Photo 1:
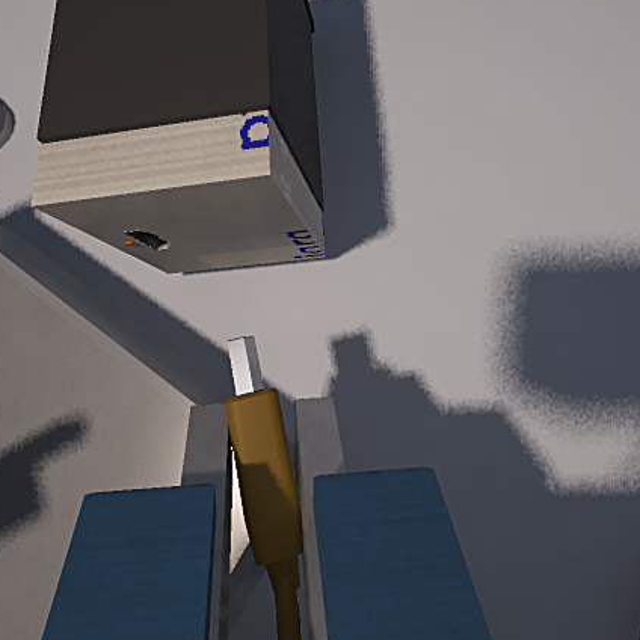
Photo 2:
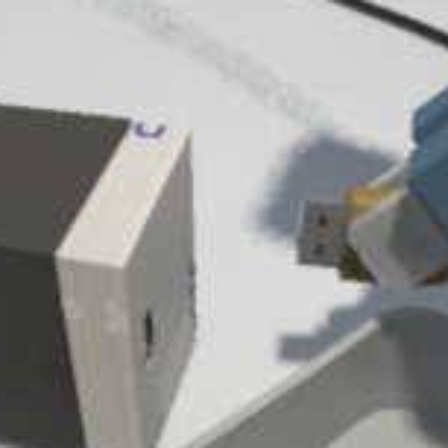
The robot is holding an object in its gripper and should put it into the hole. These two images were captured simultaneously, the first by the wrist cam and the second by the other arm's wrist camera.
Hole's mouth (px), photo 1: x=151, y=240
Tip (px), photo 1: x=242, y=340
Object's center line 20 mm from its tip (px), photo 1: x=264, y=462
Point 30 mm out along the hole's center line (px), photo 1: x=144, y=382
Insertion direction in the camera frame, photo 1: [-0.06, -0.93, 0.37]
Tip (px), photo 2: x=299, y=229
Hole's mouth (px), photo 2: x=149, y=338
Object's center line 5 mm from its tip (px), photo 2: x=323, y=231
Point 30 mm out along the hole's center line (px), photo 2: x=300, y=364
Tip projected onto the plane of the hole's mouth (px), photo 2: x=181, y=212
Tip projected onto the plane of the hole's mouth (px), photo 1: x=240, y=209
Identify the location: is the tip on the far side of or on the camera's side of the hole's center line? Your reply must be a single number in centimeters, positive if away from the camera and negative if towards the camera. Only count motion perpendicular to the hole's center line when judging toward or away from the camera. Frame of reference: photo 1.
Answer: -2.1
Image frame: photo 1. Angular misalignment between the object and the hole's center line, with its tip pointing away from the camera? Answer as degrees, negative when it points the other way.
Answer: 0
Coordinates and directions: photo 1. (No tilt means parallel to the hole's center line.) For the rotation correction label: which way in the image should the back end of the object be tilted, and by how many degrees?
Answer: Left, 10°
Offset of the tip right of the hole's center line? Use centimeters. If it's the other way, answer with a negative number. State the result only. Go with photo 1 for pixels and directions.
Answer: 1.8
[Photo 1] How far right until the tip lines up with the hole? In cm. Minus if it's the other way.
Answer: -1.8
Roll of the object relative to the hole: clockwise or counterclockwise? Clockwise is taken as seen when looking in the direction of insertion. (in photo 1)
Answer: Clockwise
